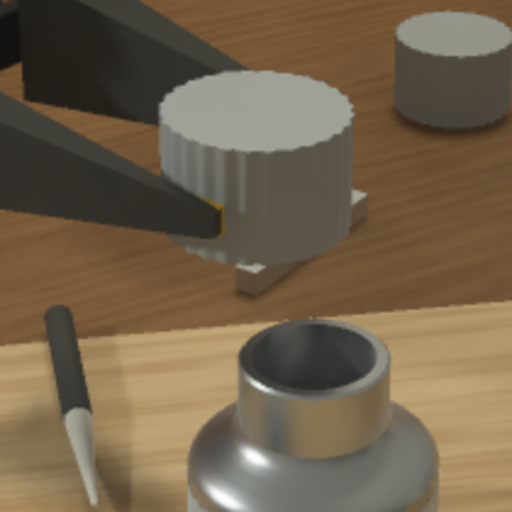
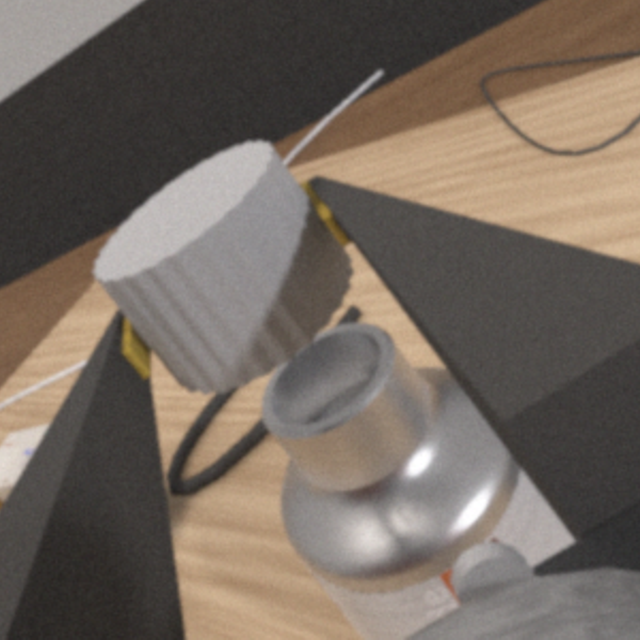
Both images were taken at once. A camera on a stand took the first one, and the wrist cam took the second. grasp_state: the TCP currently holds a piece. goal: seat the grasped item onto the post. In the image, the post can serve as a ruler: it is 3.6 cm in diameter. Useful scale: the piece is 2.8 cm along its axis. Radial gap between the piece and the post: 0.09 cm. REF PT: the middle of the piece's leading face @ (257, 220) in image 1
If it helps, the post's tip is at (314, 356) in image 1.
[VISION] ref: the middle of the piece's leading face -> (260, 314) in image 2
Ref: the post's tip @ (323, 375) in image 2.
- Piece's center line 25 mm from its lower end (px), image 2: (190, 219)
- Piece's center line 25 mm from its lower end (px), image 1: (257, 122)
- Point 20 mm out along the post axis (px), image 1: (314, 282)
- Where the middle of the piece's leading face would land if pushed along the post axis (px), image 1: (258, 331)
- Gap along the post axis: 30 mm

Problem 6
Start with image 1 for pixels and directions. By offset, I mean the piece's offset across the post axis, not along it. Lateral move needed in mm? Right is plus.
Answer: 13 mm

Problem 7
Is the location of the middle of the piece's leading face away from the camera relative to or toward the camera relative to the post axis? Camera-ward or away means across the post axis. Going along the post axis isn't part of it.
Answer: Away
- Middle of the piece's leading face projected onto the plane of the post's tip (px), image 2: (339, 420)
